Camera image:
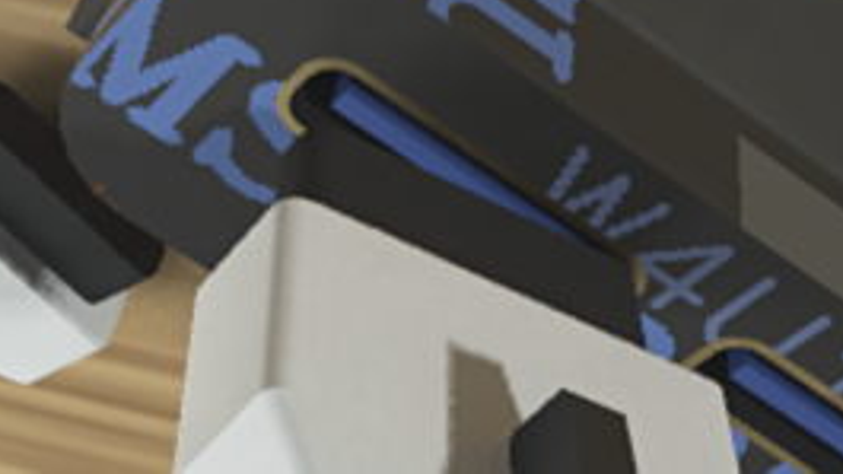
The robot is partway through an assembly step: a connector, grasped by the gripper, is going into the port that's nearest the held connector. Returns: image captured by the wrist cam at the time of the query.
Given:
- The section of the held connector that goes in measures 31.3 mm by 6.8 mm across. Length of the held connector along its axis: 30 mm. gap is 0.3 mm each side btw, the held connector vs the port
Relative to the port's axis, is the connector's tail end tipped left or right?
Right

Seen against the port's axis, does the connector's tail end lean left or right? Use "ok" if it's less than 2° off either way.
Right

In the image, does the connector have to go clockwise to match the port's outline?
Yes.

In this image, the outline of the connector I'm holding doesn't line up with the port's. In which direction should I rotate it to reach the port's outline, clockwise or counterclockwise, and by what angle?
Clockwise, 2°.

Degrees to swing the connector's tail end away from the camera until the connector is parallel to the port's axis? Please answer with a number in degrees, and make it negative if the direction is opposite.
-1

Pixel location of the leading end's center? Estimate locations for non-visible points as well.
[461, 221]

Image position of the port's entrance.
[463, 192]

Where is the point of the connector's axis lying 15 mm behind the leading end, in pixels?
[470, 402]

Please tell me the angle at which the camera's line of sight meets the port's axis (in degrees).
47°

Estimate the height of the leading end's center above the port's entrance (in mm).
3 mm

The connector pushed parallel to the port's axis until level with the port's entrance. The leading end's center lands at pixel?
[466, 193]
